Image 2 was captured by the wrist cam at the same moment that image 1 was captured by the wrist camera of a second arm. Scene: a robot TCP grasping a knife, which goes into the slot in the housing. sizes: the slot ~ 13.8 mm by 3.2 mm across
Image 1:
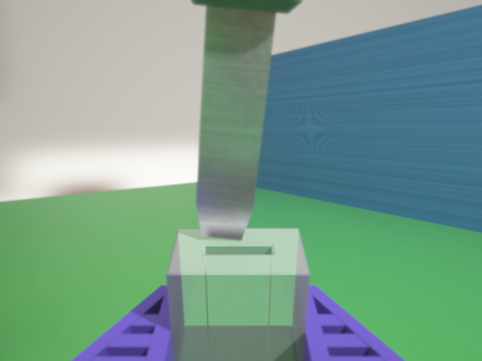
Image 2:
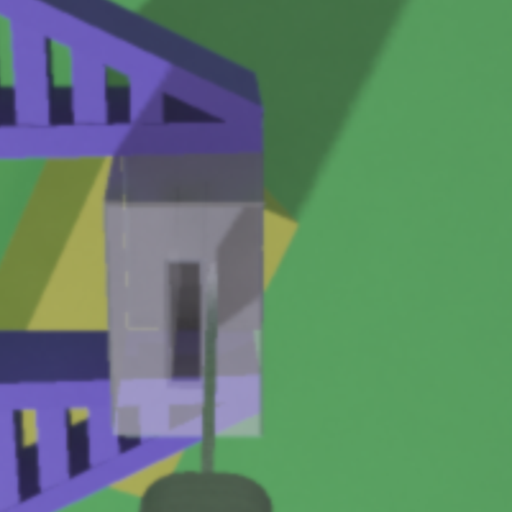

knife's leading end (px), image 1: [221, 237]
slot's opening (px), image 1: [238, 248]
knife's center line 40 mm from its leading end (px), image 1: [238, 38]
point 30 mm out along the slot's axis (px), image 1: [238, 104]
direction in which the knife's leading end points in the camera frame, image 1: [-0.09, 0.91, 0.41]
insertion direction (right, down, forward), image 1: [0.00, 0.91, 0.41]
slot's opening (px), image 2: [185, 325]
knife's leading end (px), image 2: [212, 297]
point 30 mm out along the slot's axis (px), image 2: [174, 460]
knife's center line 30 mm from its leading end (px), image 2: [207, 456]
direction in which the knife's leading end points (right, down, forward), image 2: [0.00, -0.60, 0.80]
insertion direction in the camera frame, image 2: [0.00, -0.53, 0.85]
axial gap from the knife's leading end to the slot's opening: 0.07 cm
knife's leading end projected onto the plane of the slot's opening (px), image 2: [212, 295]
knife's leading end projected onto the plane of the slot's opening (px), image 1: [221, 240]
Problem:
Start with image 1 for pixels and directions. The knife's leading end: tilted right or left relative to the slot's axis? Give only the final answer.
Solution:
left
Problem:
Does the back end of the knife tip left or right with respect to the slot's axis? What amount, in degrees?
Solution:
right, 5°
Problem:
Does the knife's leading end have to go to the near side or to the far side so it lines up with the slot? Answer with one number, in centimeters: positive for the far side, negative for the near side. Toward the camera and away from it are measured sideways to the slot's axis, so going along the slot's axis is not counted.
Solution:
-0.30
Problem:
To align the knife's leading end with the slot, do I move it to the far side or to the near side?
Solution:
near side
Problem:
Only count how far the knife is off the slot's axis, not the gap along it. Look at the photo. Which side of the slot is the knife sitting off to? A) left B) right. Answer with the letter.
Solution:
A
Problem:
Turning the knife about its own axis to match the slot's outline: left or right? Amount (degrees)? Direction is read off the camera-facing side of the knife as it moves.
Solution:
right, 2°
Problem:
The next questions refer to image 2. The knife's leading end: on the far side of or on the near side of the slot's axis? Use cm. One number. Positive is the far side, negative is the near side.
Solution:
-0.36
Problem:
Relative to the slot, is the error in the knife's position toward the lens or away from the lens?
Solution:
Toward the lens
